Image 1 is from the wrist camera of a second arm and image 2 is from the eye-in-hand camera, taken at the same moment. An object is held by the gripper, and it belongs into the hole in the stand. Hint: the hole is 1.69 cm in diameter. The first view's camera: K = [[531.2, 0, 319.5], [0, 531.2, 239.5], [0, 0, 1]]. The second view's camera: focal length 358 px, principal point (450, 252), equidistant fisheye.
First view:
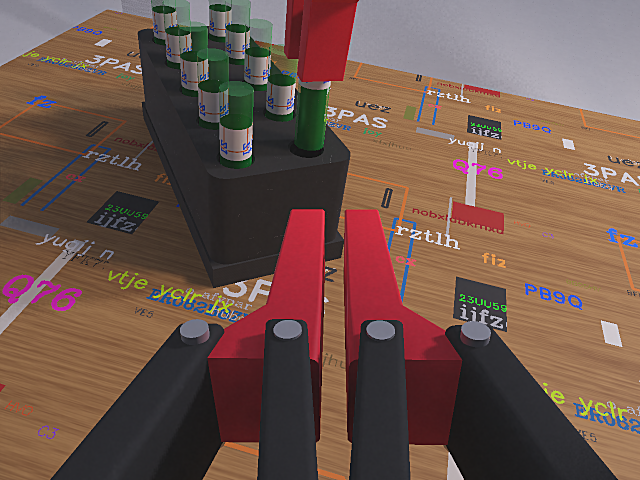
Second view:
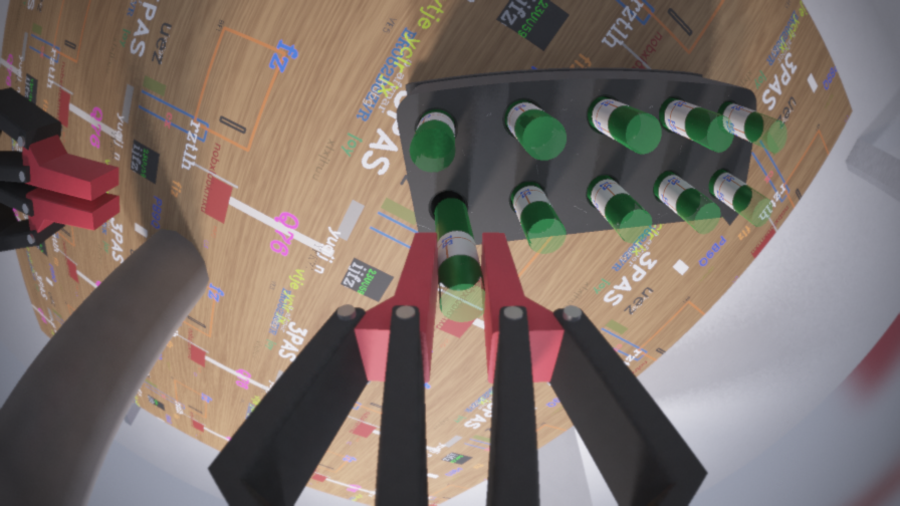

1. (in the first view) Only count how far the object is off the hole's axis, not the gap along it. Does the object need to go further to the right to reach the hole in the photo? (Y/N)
N
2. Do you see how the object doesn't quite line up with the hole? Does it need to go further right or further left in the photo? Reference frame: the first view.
It needs to go further left.
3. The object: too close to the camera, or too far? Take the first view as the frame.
Too far
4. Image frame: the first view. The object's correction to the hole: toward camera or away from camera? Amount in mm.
Toward camera, 2 mm.
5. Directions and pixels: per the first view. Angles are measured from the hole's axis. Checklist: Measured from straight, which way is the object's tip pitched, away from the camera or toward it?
The tip is pitched 3° toward the camera.
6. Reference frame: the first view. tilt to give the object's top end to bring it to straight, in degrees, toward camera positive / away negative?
+3°
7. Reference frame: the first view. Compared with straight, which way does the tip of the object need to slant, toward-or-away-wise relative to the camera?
Away from the camera
